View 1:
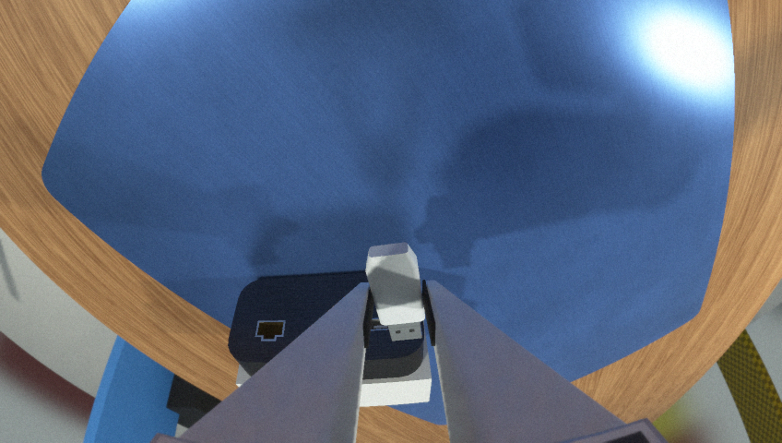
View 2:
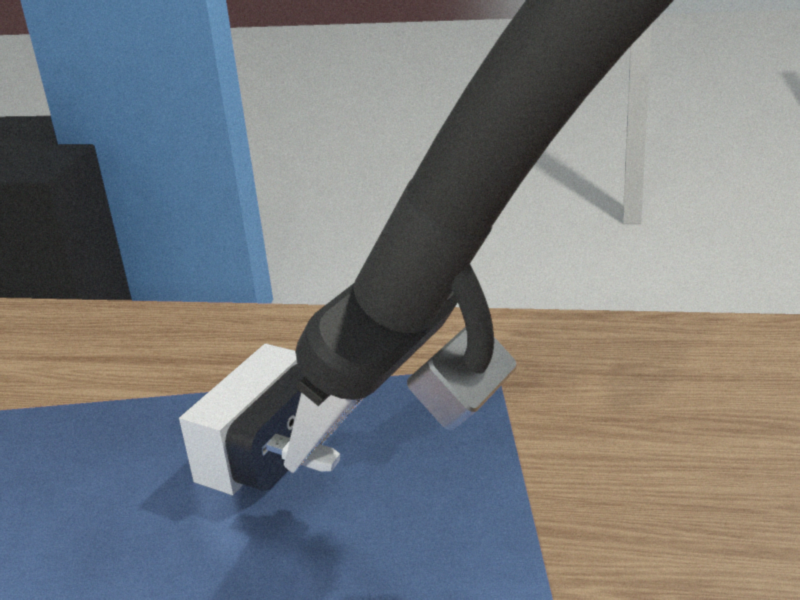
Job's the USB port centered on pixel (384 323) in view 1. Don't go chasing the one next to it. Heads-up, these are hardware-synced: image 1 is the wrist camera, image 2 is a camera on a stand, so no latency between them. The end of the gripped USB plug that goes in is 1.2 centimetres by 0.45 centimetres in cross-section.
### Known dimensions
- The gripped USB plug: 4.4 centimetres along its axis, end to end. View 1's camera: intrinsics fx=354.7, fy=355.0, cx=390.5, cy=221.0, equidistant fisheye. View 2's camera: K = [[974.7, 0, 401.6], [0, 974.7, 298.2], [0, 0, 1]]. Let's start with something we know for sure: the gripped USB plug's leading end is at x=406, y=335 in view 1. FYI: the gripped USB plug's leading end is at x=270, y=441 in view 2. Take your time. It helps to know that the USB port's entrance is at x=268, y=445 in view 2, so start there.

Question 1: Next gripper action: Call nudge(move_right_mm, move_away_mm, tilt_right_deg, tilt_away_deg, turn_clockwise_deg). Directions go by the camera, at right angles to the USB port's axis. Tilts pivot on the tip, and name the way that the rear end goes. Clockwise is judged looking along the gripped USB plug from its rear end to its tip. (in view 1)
nudge(-8.8, 12.8, 6, -7, -3)
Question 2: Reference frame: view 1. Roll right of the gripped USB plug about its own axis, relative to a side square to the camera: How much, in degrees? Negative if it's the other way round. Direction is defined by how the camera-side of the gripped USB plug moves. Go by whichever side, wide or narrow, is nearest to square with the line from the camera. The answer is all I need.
-8
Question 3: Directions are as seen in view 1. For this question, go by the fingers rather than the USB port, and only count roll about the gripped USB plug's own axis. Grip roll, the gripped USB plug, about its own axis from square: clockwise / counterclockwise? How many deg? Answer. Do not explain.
0 degrees
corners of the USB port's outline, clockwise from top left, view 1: x=370, y=319, x=398, y=317, x=399, y=327, x=370, y=329
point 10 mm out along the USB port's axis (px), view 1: x=383, y=311
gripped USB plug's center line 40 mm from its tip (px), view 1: x=390, y=260
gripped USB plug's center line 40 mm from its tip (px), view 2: x=329, y=460
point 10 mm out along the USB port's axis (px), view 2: x=281, y=449
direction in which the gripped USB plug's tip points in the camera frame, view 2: [-0.92, -0.24, 0.30]
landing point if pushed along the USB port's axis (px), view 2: x=257, y=437
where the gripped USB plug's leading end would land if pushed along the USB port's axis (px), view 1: x=407, y=347
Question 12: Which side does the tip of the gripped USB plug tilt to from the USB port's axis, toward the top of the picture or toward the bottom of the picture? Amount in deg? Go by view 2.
up, 1 degree
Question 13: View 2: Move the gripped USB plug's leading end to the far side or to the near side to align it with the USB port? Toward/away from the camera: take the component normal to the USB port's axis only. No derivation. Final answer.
far side
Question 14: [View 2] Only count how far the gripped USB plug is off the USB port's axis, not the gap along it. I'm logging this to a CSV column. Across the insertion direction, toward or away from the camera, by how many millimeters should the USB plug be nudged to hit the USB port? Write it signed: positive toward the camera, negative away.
-15.2
